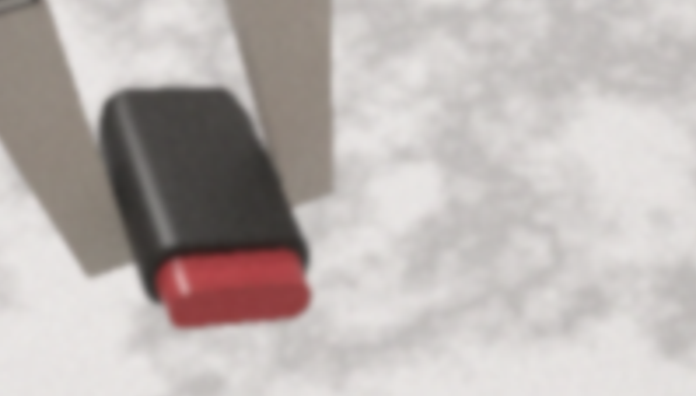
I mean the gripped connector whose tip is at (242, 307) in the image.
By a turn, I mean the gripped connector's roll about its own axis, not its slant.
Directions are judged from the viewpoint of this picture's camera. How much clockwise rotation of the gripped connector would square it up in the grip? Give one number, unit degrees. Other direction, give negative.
-20
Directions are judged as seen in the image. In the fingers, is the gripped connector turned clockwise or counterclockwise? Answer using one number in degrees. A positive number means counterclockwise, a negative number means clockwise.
-20
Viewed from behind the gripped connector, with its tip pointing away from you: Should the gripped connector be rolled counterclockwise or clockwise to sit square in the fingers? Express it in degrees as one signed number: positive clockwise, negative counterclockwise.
+20
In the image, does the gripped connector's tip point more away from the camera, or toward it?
toward
